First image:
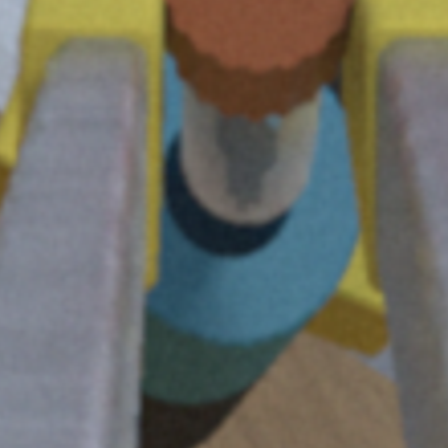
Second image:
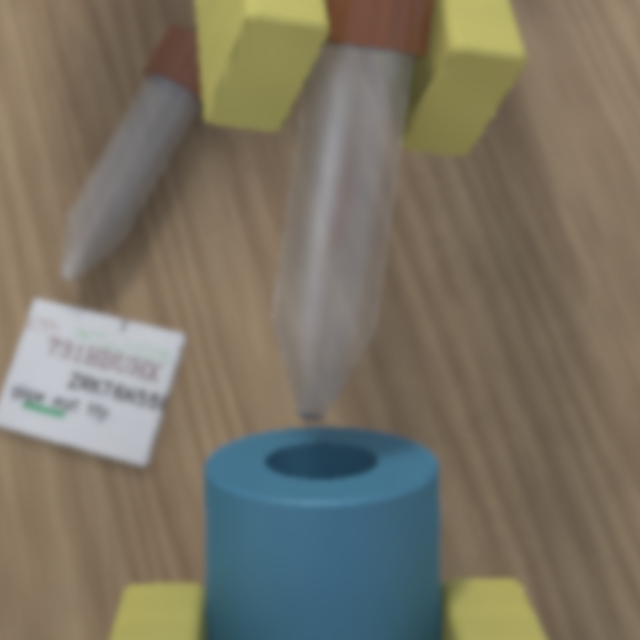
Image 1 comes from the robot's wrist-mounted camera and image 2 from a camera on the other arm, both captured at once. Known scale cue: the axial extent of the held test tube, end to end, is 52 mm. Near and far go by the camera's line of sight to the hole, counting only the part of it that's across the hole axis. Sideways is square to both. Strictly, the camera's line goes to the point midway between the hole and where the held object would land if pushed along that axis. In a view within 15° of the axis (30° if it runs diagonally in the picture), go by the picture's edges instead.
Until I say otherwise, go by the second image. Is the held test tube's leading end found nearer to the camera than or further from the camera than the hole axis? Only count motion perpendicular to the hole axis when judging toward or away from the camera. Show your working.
The second image: tip at (310, 417), hole at (321, 460)
The first image: tip at (245, 183), hole at (228, 180)
Let g be the gap along the axis, d the offset away from the second image's camera, and s the offset to the right in the second image
s ≈ -1.2 mm
In the second image it looks 4.6 mm out along the axis: 0.95 g + 0.31 d = 4.6
In the first image it looks 0.6 mm out along the axis: 0.3 g - 0.92 d - 0.25 s = 0.6
Solving: g = 4.5 mm, d = 1.1 mm
Final answer: further
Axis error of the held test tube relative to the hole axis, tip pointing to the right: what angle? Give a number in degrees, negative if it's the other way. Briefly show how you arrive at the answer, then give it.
Tip at (310, 417)
30 mm back along its center line: (348, 151)
If it were straight, that would be at (306, 149)
The difference has a component of 41.2 px to the right
At about 8.89 px/mm, that's 41.2 / 8.89 = 4.6 mm
Its back end leans asin(4.6 / 30) = 9° that way, so its tip points to the left
Final answer: -9
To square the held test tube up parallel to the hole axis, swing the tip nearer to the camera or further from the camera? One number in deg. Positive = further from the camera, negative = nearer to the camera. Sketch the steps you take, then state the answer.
If it were straight, the held test tube would be seen about 74° from end-on
It's seen about 76° from end-on
Its back end leans 76 - 74 = 2° further from the camera, so its tip points nearer to the camera
Final answer: 2
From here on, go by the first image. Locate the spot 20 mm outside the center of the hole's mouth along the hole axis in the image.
(268, 112)
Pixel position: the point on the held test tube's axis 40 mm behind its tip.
(255, 24)
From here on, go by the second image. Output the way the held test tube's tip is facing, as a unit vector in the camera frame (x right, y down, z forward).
[-0.14, 0.99, -0.04]
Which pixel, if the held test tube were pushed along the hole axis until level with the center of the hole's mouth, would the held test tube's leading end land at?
(311, 457)
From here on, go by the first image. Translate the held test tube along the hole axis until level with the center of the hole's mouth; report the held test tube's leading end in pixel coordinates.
(236, 197)
